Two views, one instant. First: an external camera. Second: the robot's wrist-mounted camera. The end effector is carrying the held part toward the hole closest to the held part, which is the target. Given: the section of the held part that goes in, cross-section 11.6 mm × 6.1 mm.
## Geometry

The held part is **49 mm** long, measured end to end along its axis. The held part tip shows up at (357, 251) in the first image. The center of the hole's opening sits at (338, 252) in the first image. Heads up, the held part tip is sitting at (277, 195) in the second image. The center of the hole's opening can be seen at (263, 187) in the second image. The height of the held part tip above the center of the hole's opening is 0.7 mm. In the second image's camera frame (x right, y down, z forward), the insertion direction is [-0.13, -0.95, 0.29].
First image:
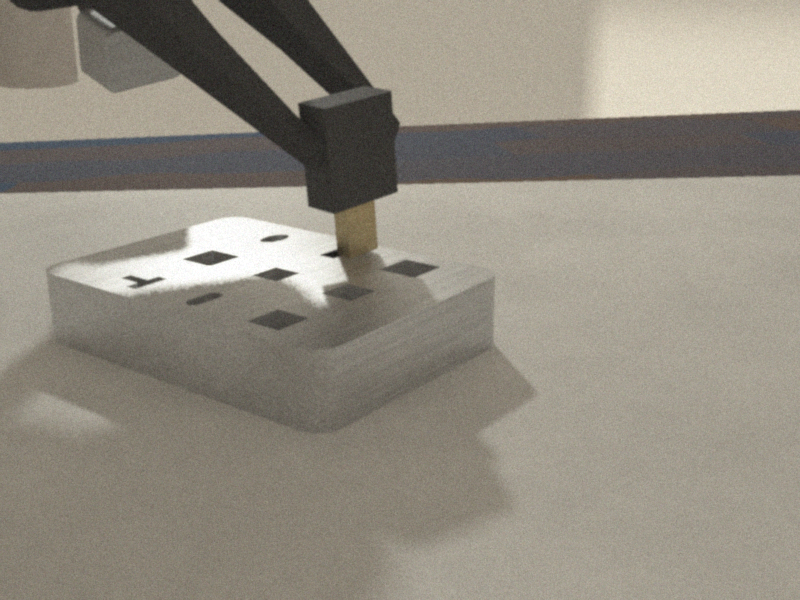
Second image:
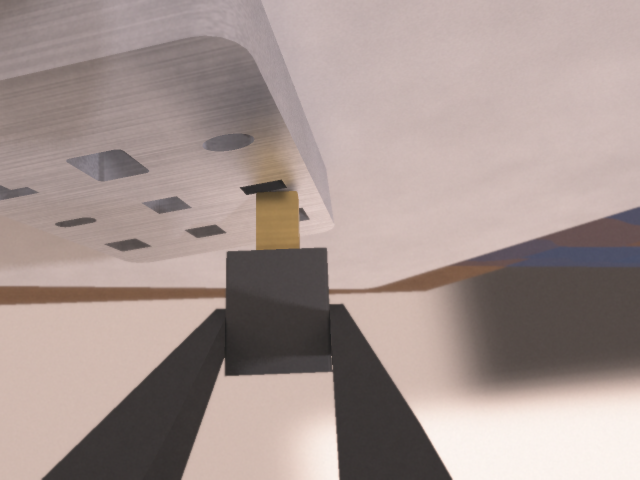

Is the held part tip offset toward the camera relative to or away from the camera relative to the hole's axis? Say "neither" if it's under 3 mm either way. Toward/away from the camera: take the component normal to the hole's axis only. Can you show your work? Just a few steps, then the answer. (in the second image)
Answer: The second image: tip at (277, 195), hole at (263, 187)
The first image: tip at (357, 251), hole at (338, 252)
Let g be the gap along the axis, d the offset away from the second image's camera, and s the offset to the right in the second image
s ≈ 3.8 mm
In the second image it looks 2.5 mm out along the axis: 0.92 g + 0.38 d - 0.01 s = 2.5
In the first image it looks 0.1 mm out along the axis: 0.96 g - 0.23 d + 0.16 s = 0.1
Solving: g = 0.7 mm, d = 5.0 mm
So: Away
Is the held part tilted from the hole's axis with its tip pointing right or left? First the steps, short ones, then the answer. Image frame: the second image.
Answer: Tip at (277, 195)
30 mm back along its center line: (279, 300)
If it were straight, that would be at (289, 298)
The difference has a component of 10.1 px left
At about 3.73 px/mm, that's 10.1 / 3.73 = 2.7 mm
Its rear end leans asin(2.7 / 30) = 5° that way, so its tip points right
So: Right
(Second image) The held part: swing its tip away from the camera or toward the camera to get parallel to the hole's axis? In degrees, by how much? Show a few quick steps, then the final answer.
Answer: Tip at (277, 195)
30 mm back along its center line: (279, 300)
If it were straight, that would be at (289, 298)
The difference has a component of 0.5 px away from the camera
At about 0.59 px/mm, that's 0.5 / 0.59 = 0.8 mm
Its rear end leans asin(0.8 / 30) = 2° that way, so its tip points toward the camera
So: 2° away
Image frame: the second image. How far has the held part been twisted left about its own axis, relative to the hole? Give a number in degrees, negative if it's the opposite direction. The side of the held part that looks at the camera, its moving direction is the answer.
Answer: -8
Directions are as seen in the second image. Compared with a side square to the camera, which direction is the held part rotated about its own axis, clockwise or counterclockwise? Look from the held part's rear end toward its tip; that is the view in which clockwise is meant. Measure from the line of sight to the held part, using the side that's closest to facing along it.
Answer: Counterclockwise
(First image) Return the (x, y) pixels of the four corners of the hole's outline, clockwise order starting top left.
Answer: (318, 255), (343, 246), (358, 250), (333, 258)
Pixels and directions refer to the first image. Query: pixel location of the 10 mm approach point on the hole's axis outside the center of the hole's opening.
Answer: (338, 221)
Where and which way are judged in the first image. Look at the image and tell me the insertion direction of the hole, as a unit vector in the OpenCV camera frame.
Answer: [0.01, 0.95, 0.32]
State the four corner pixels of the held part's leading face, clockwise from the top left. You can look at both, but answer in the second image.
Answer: (257, 192), (296, 190), (297, 197), (260, 199)
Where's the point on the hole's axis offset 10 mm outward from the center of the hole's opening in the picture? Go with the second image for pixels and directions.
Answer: (267, 221)
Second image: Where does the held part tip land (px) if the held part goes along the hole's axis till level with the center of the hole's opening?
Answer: (277, 192)
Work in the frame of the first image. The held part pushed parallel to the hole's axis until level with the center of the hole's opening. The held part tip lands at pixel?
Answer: (357, 253)
